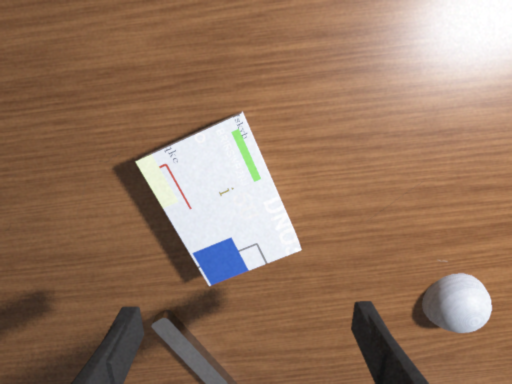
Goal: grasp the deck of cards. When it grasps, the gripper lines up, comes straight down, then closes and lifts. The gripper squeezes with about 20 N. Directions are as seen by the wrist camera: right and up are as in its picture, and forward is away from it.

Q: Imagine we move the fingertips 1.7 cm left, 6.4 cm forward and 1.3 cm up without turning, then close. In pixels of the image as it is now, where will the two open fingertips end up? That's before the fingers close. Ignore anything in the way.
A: [154, 262] and [298, 259]

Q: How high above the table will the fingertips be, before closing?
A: 0.6 cm

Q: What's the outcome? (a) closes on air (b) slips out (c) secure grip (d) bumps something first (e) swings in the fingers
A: b

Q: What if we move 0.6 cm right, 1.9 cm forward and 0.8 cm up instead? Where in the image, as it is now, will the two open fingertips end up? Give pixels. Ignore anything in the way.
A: [166, 289] and [350, 285]

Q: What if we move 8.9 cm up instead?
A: [142, 136] and [352, 135]
